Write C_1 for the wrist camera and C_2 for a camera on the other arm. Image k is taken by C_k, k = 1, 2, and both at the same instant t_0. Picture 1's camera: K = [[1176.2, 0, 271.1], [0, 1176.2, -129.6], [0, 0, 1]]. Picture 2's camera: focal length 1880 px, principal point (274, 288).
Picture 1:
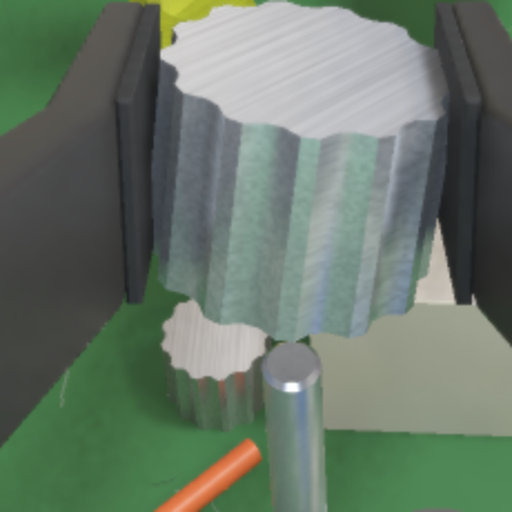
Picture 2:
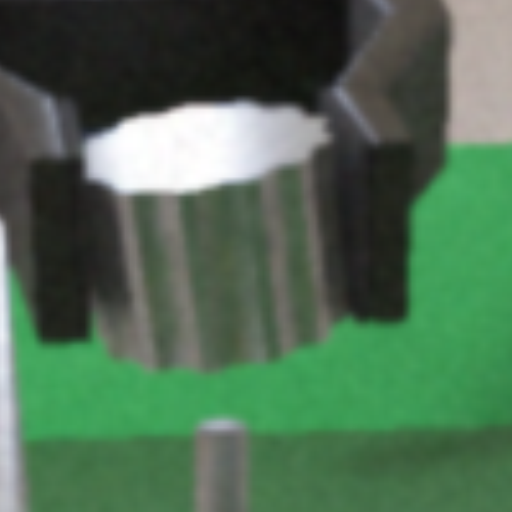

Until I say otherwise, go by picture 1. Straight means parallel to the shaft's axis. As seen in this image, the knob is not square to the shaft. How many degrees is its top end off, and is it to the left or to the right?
9 degrees, to the right

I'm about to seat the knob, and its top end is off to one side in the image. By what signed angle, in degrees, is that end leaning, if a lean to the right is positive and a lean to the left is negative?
9°

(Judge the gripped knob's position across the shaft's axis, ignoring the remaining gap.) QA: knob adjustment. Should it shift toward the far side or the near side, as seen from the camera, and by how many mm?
Near side, 4.1 mm

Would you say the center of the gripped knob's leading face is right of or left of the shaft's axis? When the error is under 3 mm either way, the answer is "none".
none

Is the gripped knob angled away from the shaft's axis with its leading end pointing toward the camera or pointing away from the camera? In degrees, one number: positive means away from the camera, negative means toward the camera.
-12

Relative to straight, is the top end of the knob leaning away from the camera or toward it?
It leans 12 degrees away from the camera.
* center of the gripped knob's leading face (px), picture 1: (286, 245)
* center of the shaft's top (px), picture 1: (291, 362)
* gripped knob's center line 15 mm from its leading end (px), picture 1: (302, 123)
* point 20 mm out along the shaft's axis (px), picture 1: (283, 233)
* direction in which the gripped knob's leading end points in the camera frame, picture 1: [-0.10, 0.95, 0.29]
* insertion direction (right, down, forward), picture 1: [0.05, 0.87, 0.49]
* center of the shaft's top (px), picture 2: (221, 425)
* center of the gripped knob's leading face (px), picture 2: (224, 319)
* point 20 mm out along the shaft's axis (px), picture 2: (219, 264)
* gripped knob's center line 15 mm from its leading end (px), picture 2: (208, 202)
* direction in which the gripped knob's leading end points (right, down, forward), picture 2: [0.12, 0.92, 0.36]
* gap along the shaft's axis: 13.8 mm
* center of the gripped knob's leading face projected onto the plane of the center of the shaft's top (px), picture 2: (226, 431)
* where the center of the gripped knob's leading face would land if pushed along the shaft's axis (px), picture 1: (291, 331)
